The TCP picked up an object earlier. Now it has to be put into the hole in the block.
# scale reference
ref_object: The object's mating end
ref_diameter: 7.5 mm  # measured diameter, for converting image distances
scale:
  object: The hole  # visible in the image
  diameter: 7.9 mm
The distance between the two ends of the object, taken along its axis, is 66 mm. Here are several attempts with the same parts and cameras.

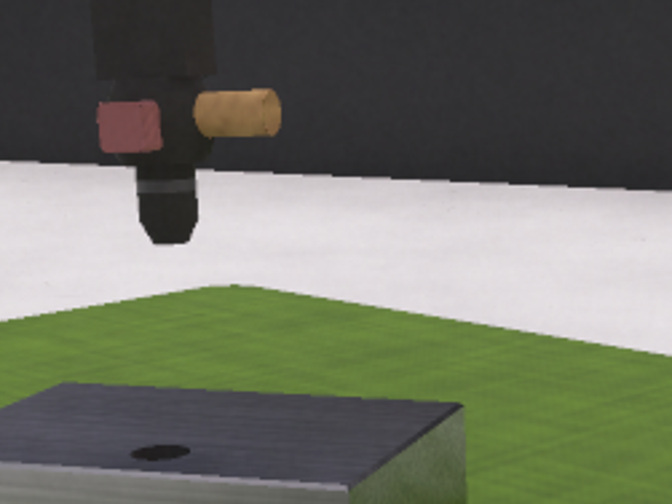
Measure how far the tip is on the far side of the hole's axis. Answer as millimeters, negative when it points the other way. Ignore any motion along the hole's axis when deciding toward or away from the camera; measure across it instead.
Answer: 2.0

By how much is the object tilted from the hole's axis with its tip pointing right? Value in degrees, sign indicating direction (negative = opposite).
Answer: 0.5

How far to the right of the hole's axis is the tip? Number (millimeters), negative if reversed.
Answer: 3.4

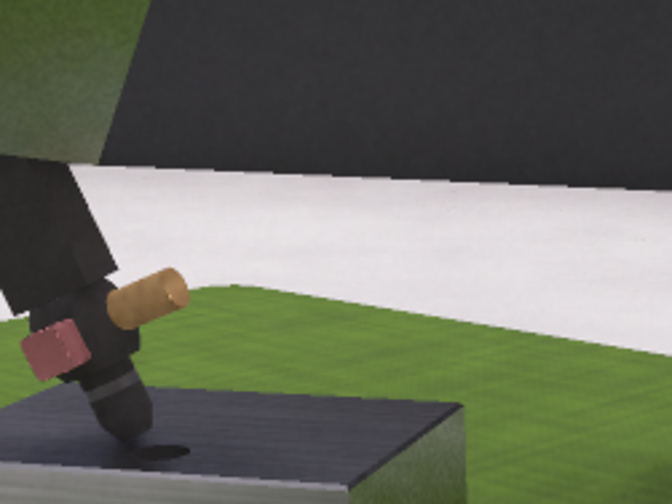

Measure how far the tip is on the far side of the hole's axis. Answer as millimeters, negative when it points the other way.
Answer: 6.4

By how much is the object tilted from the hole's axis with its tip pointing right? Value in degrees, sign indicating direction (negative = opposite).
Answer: 21.1

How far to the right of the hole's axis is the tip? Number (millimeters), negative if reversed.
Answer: -2.9

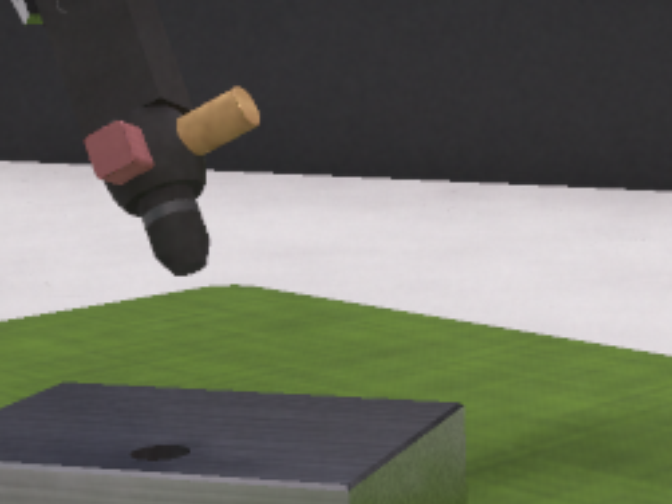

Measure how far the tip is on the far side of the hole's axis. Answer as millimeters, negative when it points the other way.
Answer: 2.5

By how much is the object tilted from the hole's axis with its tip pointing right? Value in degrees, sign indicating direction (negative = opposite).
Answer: 14.3

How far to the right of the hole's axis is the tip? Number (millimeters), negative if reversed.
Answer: 5.5
